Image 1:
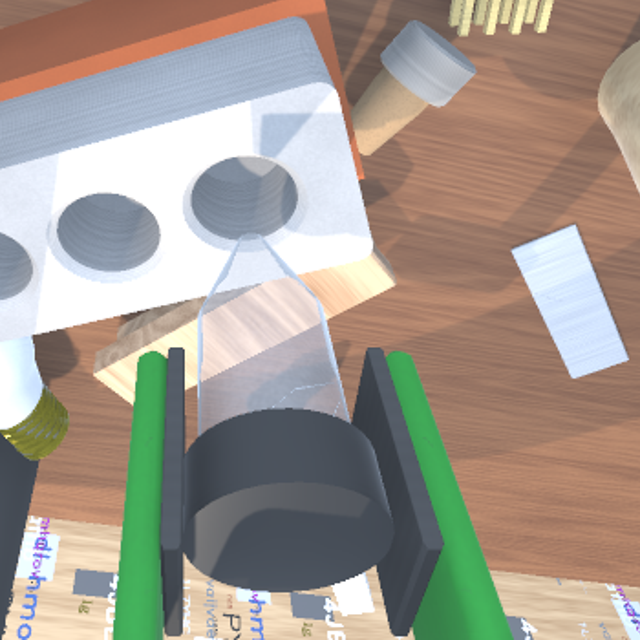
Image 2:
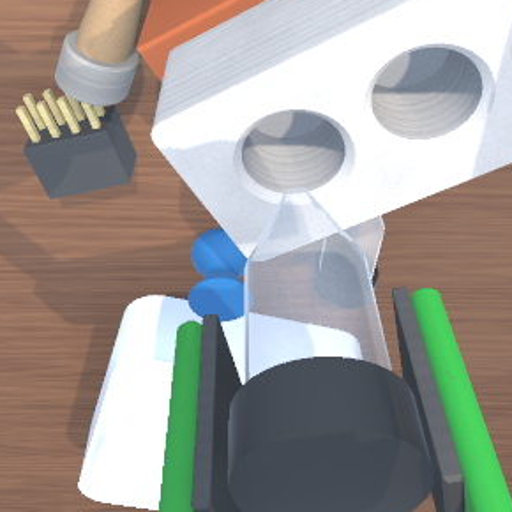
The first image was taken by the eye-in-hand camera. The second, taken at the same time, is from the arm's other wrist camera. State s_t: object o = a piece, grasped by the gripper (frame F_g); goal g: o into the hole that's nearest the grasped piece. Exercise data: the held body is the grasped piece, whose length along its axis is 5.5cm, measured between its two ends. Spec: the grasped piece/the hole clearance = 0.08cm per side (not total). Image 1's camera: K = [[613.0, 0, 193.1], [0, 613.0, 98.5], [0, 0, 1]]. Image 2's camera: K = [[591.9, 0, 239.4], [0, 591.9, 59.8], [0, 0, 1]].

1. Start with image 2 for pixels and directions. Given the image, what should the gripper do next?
It's lined up and straight, so slide it straight in.
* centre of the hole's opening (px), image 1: x=244, y=205
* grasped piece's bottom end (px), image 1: x=251, y=243
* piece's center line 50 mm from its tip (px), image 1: x=282, y=497
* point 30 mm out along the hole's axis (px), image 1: x=257, y=311
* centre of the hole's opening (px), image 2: x=294, y=159
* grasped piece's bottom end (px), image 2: x=296, y=196
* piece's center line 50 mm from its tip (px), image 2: x=325, y=442
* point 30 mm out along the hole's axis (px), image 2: x=306, y=261
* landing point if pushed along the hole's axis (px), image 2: x=292, y=160
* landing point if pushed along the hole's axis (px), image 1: x=246, y=205
